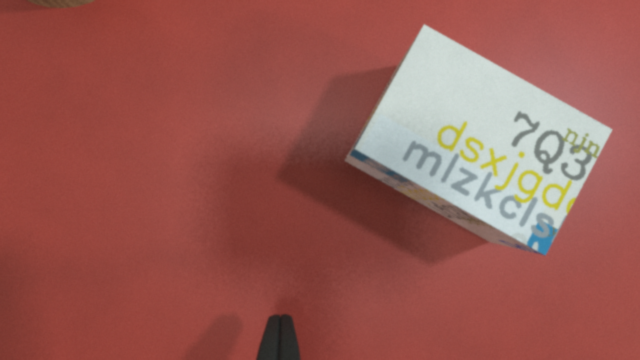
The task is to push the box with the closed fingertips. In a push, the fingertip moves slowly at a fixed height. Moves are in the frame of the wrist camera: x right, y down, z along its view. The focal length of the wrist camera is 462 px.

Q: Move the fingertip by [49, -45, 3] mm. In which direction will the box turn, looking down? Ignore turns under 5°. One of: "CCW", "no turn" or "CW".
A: no turn

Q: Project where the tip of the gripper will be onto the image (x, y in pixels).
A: [442, 169]

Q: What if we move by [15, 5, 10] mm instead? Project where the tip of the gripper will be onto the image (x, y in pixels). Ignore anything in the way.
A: [330, 324]

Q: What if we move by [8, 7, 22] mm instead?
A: [309, 318]

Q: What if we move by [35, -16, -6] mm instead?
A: [401, 271]
